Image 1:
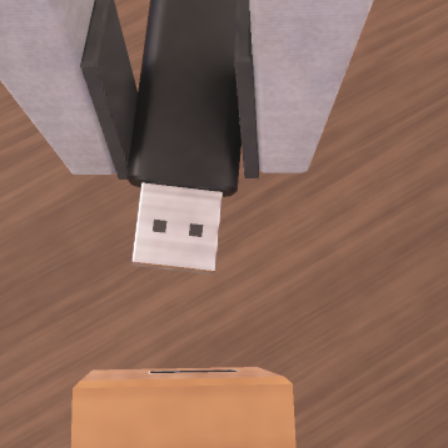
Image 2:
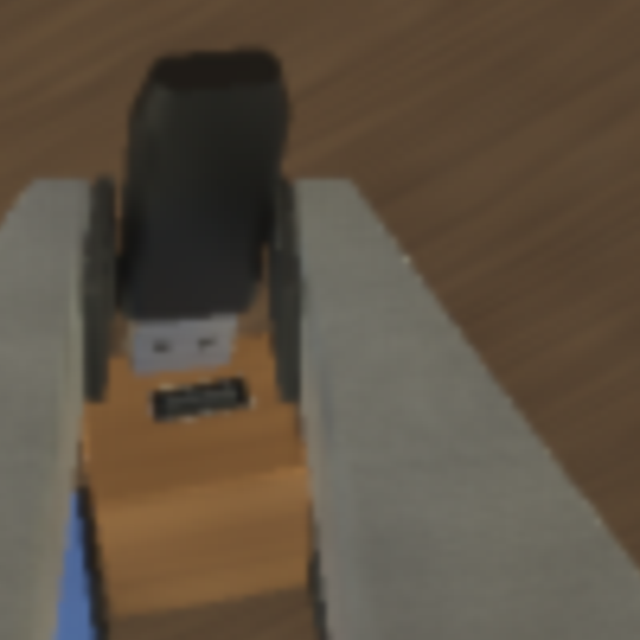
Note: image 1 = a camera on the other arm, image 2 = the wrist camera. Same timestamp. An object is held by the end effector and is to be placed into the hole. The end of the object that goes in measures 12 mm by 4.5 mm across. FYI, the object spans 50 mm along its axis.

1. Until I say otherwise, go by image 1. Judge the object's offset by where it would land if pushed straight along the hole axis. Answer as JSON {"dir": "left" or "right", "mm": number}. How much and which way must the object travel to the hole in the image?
{"dir": "right", "mm": 2.8}

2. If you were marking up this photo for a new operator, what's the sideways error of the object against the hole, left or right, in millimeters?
Left, 2.8 mm

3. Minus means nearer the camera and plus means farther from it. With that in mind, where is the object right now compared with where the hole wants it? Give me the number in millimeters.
-2.6 mm

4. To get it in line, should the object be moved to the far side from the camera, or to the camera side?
To the far side from the camera, 2.6 mm.

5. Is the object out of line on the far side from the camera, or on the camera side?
On the camera side, 2.6 mm.

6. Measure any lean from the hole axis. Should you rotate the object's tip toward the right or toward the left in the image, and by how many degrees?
Toward the right, 6.9°

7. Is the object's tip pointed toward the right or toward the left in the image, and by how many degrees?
Toward the left, 6.9°
